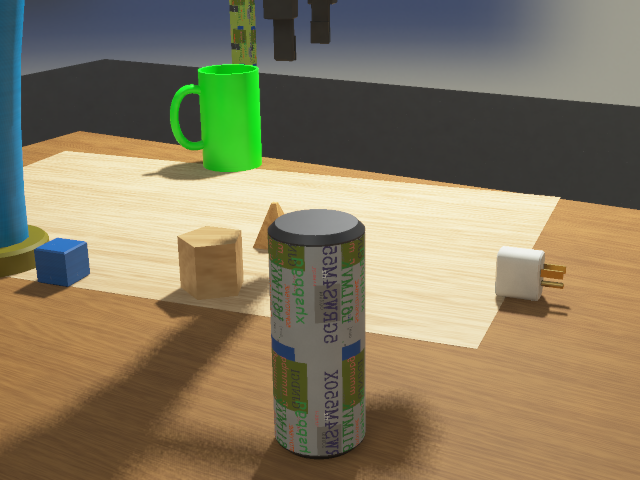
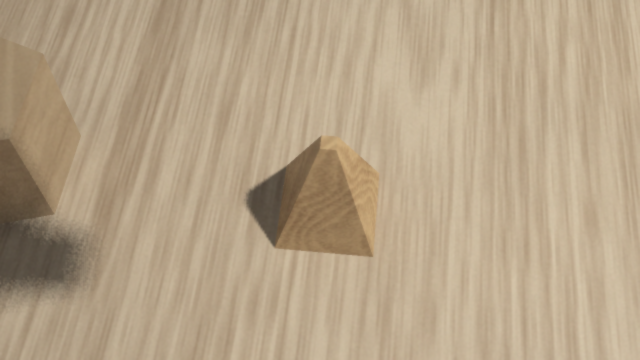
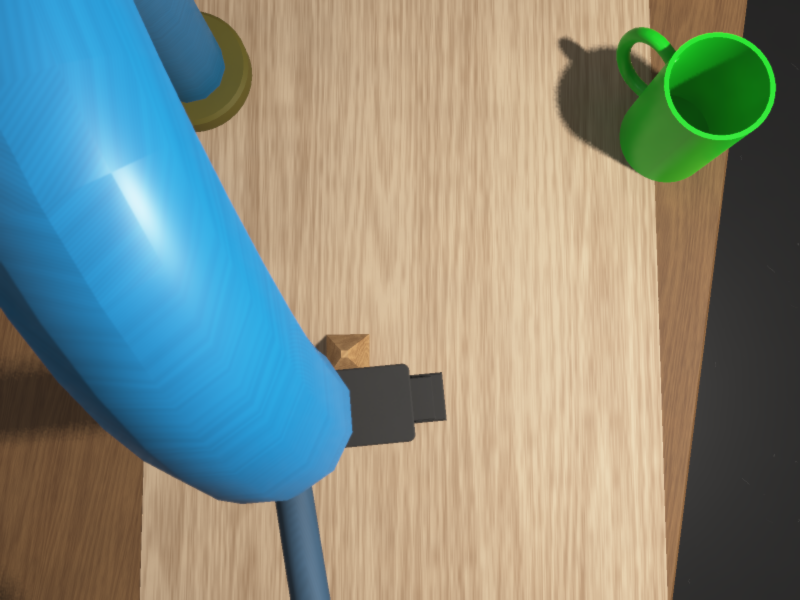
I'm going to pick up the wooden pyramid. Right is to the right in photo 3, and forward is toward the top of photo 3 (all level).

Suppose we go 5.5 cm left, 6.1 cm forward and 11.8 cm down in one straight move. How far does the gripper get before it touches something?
All the way
